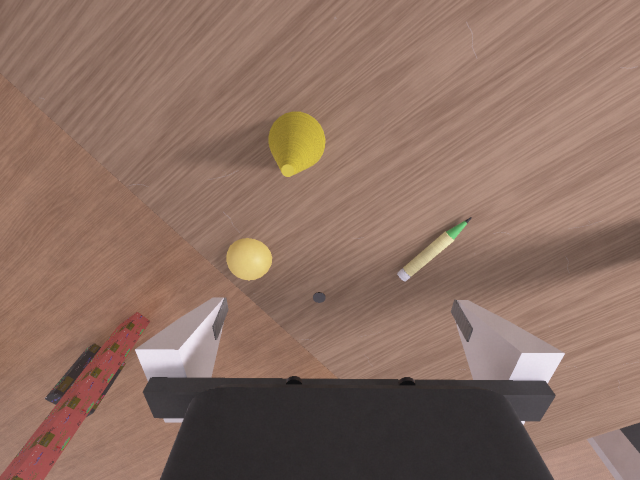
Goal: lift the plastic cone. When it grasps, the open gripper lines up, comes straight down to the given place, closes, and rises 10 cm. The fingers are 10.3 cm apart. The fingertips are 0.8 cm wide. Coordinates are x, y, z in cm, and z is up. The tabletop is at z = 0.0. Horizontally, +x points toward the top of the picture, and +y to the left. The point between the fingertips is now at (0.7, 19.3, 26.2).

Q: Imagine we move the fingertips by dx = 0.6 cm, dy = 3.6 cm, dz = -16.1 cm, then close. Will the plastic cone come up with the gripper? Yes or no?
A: No

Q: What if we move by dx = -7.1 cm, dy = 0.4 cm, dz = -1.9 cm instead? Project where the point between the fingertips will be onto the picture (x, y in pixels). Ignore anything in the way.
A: (328, 370)

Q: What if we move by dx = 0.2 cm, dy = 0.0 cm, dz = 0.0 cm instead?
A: (340, 300)
